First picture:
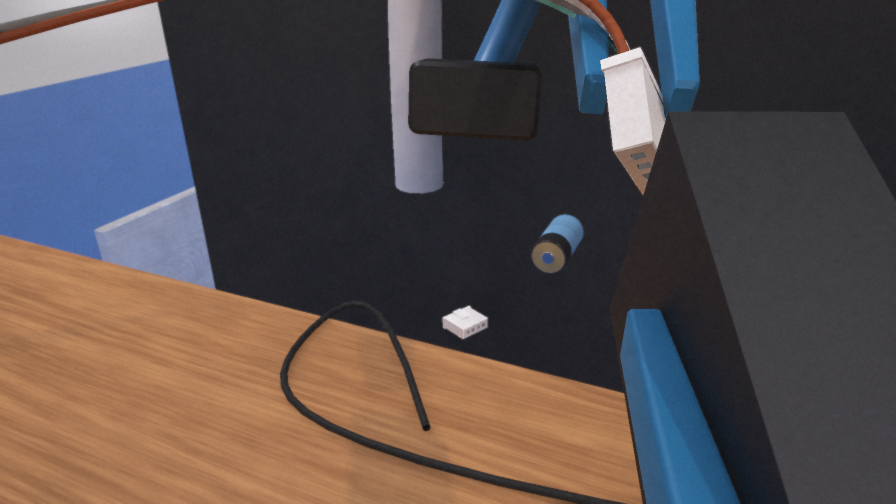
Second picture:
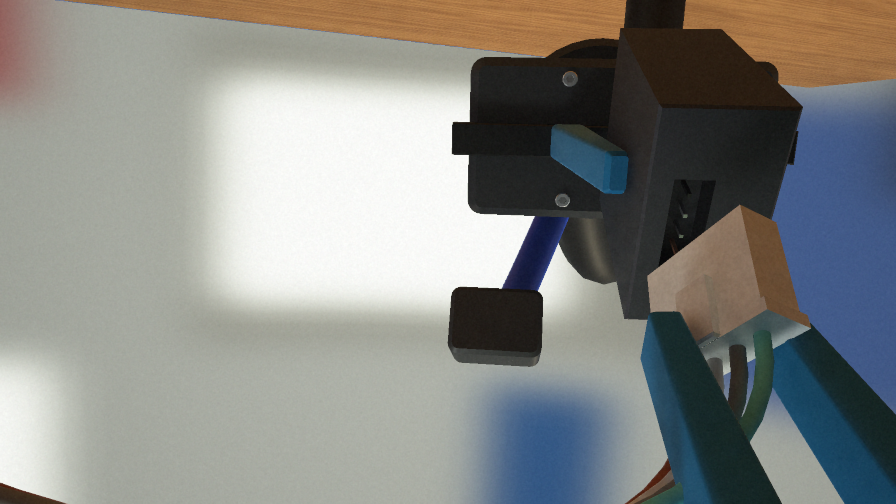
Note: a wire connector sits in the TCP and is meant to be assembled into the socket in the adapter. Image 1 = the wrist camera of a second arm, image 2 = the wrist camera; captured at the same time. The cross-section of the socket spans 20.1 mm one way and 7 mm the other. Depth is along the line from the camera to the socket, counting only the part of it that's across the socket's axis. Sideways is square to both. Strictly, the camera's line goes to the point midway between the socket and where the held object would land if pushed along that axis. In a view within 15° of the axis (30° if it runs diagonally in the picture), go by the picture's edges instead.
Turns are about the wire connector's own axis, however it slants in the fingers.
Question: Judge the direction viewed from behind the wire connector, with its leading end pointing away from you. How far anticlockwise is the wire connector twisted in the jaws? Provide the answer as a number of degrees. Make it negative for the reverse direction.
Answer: -26
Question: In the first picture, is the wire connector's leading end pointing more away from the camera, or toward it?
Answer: Toward
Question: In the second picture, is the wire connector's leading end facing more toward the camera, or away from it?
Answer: Away
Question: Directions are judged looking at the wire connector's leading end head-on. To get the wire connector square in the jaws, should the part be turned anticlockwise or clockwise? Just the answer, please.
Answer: Clockwise
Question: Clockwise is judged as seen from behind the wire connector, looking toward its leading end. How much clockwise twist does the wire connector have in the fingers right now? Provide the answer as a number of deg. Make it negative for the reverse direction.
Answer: 26
